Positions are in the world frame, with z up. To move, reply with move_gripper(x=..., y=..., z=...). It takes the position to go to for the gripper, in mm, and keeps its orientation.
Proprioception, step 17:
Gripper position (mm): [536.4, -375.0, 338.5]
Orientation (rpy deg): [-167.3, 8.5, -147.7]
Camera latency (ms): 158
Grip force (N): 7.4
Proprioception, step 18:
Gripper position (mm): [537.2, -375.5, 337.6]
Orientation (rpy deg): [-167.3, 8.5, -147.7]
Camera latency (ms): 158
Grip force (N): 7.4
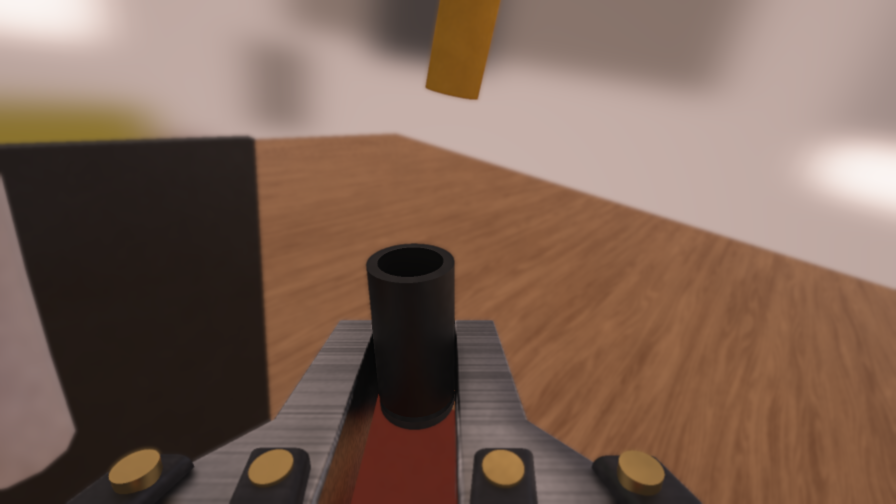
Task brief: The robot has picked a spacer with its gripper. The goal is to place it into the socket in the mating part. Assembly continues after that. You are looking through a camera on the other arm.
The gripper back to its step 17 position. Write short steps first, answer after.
Now at [537.2, -375.5, 337.6]
Move by [-0.8, 0.5, 0.9]
x: 537.2 - 0.8 = 536.4
y: -375.5 + 0.5 = -375.0
z: 337.6 + 0.9 = 338.5
So: move_gripper(x=536.4, y=-375.0, z=338.5)

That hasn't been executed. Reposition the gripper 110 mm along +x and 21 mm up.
move_gripper(x=647.2, y=-375.5, z=358.6)
